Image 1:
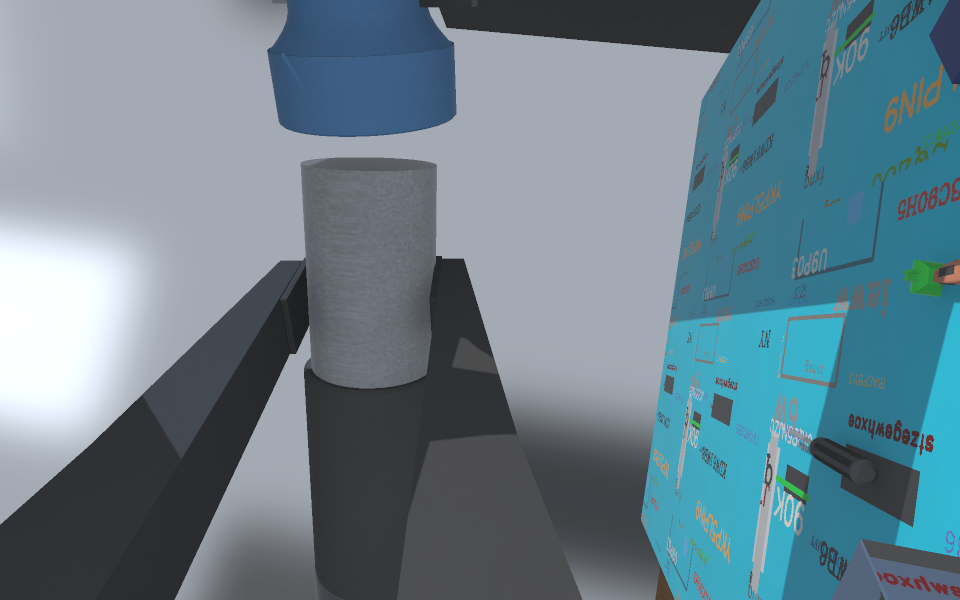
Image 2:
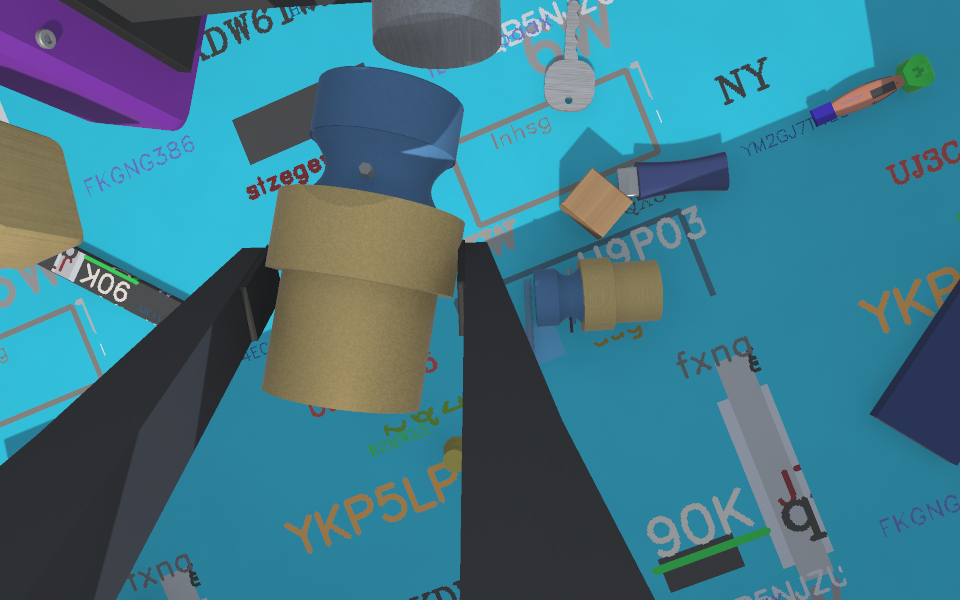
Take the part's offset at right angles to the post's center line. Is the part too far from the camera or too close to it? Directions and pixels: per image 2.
Too far from the camera, by 5.1 mm.

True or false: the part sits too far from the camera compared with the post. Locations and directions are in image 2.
True

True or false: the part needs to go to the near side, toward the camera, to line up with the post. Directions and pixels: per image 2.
True

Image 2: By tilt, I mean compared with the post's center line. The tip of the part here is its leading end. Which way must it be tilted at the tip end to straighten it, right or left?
left

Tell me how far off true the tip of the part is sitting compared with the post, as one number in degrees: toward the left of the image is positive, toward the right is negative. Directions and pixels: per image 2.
-10.5°

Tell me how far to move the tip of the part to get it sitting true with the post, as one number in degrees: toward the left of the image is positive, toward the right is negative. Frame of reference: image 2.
10.5°

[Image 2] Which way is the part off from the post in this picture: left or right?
left
